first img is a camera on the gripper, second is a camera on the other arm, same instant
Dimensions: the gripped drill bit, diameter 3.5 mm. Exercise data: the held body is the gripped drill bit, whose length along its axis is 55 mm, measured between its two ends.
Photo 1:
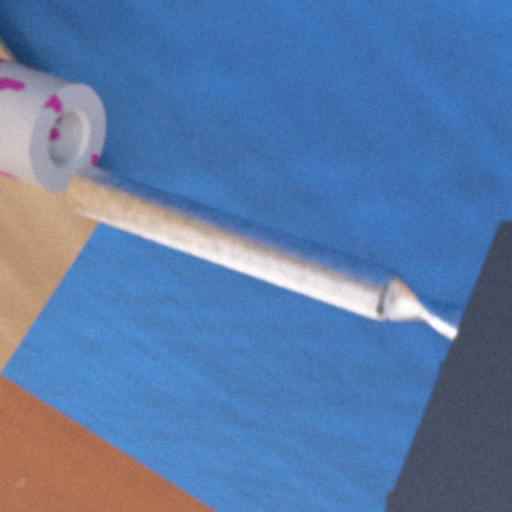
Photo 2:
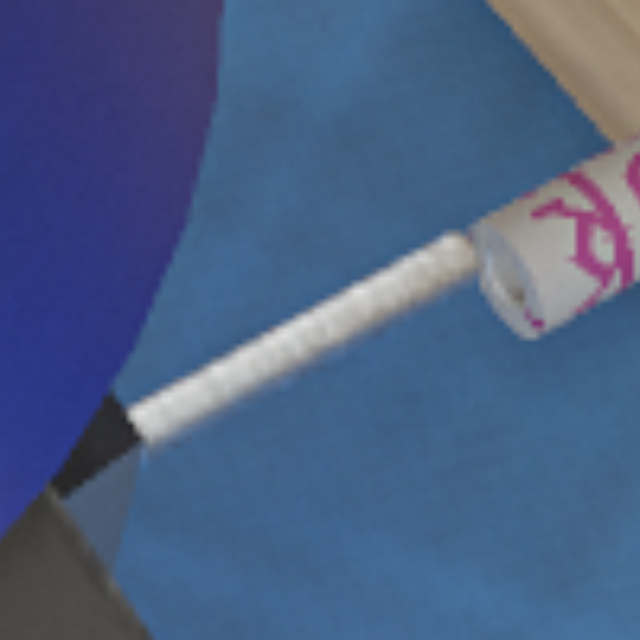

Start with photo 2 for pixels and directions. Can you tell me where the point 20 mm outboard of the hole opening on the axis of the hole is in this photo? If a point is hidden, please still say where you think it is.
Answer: [228, 433]
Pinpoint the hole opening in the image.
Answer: [505, 280]
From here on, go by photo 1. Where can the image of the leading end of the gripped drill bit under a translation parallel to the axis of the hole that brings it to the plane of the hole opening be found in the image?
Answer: [56, 179]
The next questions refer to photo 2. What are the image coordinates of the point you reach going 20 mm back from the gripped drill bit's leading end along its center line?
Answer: [189, 406]
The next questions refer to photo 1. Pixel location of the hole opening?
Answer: [69, 138]
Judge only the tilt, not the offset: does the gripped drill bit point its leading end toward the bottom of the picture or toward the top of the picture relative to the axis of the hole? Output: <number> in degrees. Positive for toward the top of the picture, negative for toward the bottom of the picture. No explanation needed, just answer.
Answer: 0
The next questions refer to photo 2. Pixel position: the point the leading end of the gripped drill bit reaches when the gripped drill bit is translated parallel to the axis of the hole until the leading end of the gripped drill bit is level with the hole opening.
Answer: [495, 239]
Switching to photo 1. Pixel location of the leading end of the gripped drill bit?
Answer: [79, 187]
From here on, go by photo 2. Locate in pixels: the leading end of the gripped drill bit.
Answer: [468, 254]
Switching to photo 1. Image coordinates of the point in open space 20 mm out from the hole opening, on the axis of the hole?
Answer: [321, 222]
